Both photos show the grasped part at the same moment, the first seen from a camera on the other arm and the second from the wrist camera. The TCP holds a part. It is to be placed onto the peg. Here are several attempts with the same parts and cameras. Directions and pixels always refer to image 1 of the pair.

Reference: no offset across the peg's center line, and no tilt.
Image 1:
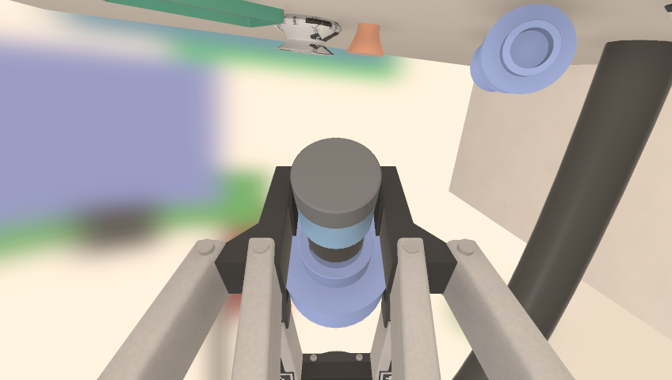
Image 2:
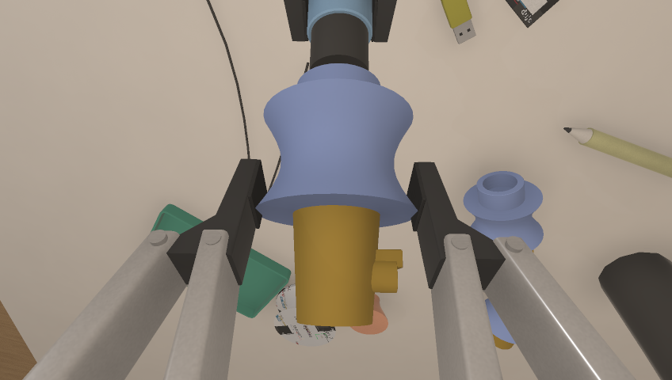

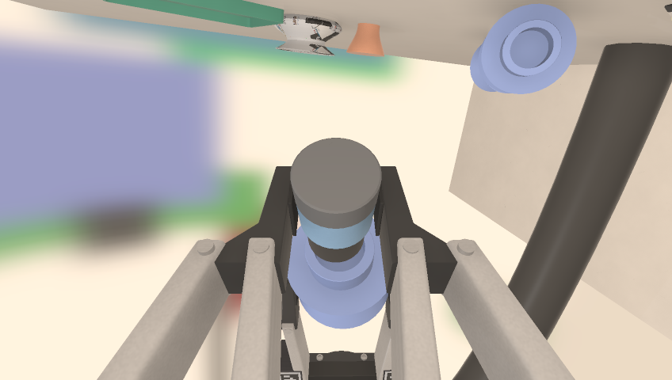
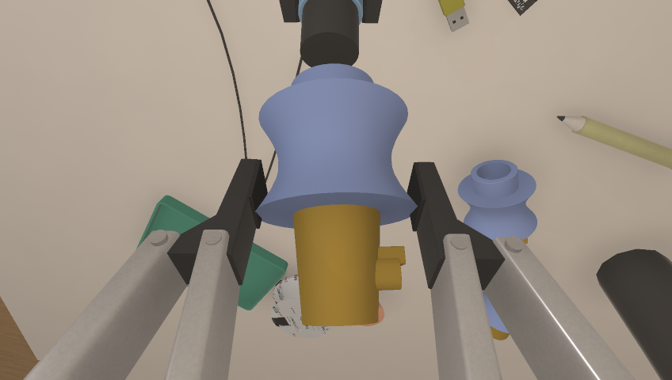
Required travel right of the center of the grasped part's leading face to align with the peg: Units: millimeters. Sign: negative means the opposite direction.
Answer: -1.6

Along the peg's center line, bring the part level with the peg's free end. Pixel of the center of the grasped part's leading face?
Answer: (339, 232)

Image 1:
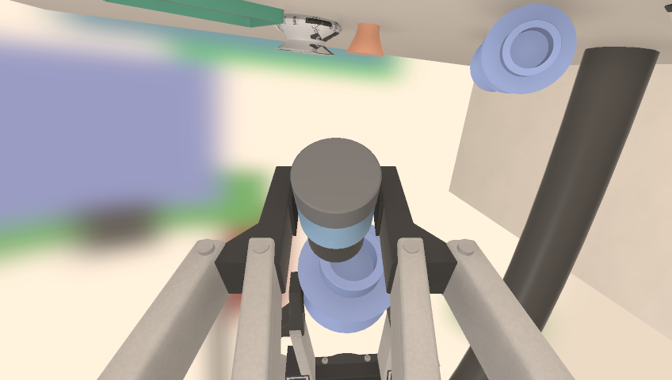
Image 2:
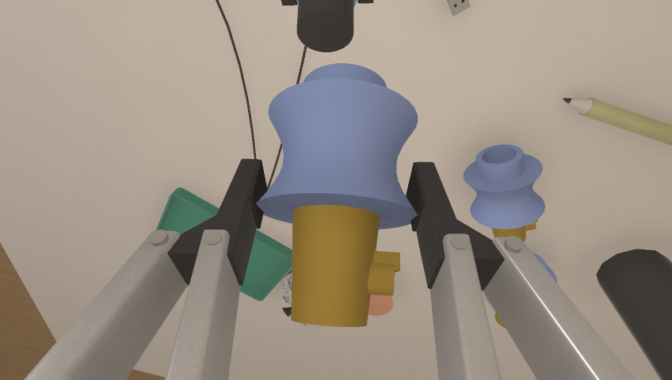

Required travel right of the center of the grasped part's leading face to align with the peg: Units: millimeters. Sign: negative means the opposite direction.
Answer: -8.7

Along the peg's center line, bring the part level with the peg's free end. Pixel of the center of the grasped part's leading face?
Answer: (355, 234)

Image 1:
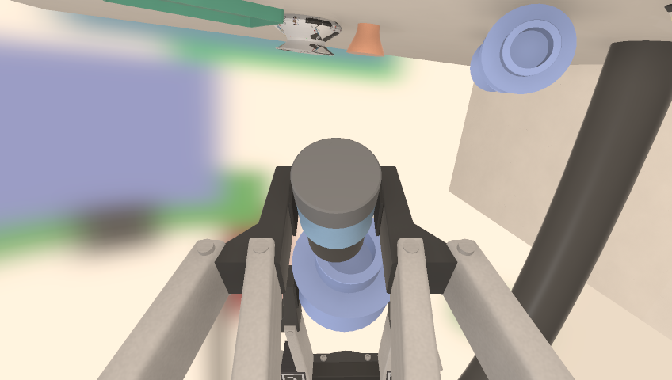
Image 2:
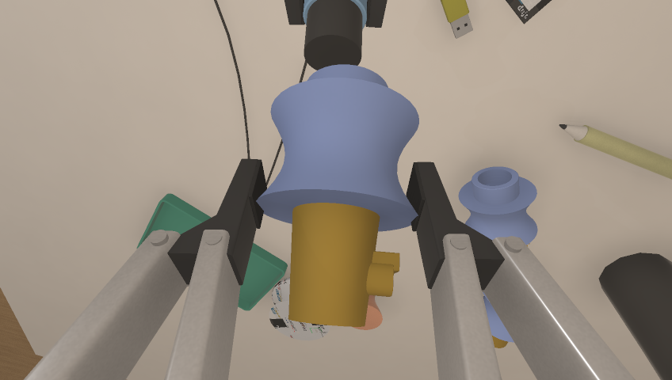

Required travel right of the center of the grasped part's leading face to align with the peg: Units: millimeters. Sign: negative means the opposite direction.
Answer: -6.7

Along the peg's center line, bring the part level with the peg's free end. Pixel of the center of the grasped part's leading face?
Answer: (351, 234)

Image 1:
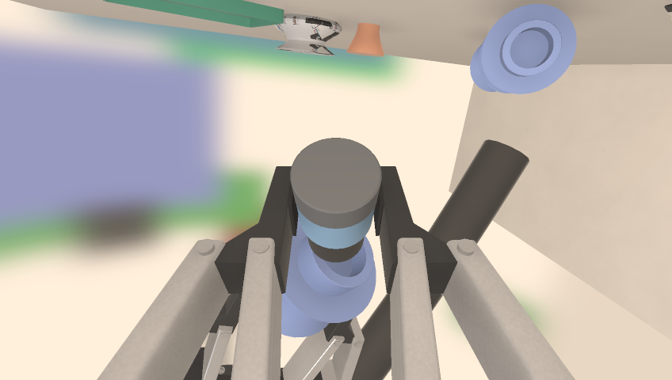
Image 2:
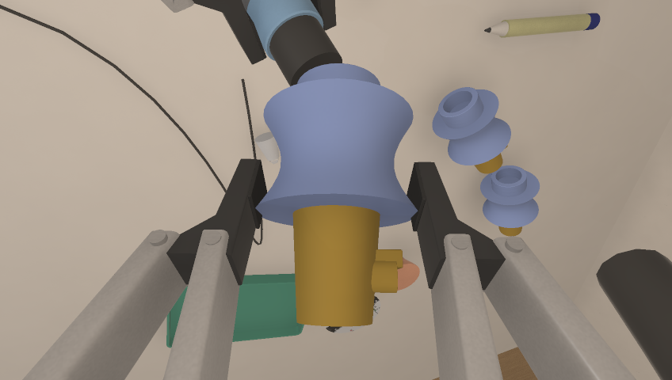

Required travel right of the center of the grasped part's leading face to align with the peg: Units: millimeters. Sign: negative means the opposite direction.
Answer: -3.9

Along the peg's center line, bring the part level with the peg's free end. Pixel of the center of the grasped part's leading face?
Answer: (344, 240)

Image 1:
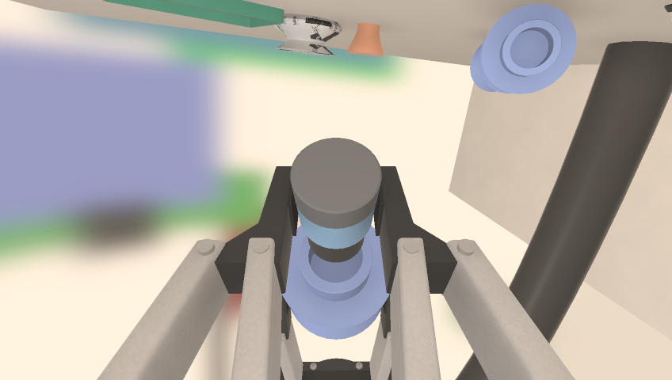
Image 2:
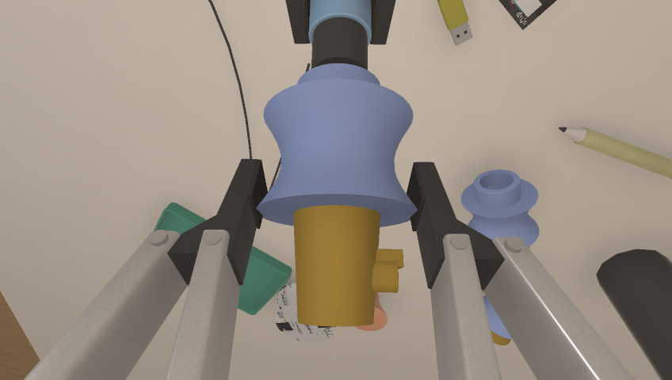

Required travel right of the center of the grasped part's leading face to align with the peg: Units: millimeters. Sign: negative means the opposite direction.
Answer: 0.2

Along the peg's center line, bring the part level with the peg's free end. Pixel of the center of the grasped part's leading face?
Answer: (335, 247)
